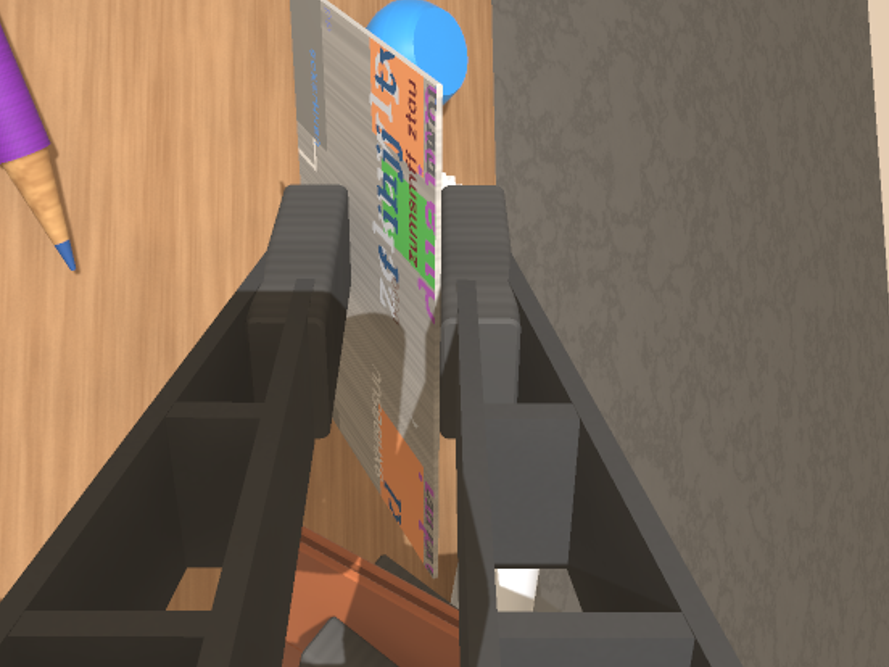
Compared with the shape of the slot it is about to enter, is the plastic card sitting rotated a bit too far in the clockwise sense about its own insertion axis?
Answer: Yes
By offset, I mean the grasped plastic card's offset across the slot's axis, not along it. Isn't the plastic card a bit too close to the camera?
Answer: No
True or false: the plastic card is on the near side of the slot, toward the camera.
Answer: False
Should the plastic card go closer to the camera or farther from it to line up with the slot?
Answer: Closer
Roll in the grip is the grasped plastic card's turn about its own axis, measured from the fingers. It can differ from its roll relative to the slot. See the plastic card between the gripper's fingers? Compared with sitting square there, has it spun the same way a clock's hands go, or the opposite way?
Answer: It has spun the opposite way to a clock's hands, by 27°.
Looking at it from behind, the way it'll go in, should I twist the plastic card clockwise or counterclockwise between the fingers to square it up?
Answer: clockwise
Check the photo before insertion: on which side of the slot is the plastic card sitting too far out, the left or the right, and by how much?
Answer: The right, 4.1 mm
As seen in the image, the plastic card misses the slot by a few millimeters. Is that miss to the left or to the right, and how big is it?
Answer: To the right, 4.1 mm
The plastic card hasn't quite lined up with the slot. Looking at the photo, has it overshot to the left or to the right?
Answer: It has overshot to the right.
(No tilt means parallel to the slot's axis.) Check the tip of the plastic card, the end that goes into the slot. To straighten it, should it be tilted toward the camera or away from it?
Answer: Away from it
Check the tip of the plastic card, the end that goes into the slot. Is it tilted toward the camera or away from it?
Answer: Toward the camera
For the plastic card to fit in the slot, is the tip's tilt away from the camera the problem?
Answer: No
